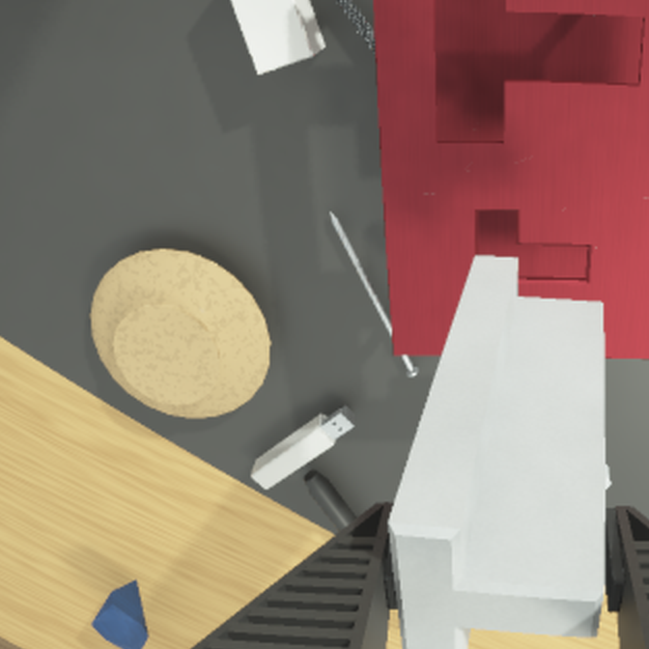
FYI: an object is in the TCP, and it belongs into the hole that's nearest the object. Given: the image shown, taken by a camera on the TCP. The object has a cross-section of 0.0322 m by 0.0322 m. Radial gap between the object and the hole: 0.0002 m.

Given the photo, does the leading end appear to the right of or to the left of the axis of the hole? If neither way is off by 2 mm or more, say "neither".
neither
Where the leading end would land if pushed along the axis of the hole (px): (534, 252)
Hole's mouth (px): (532, 263)
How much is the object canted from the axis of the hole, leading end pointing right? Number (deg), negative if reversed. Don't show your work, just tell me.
+5
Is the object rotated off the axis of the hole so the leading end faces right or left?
Right
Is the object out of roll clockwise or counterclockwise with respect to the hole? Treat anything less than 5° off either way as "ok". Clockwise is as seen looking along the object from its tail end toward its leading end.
ok
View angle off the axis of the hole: 25°
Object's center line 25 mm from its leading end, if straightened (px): (541, 368)
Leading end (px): (538, 315)
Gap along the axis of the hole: 38.9 mm
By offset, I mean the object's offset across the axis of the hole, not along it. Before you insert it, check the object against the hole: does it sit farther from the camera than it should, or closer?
Closer
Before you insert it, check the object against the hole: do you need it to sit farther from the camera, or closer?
Farther
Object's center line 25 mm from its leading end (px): (531, 365)
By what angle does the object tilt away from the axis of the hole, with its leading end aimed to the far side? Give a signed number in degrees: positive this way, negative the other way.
+2
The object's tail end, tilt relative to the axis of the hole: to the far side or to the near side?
Near side
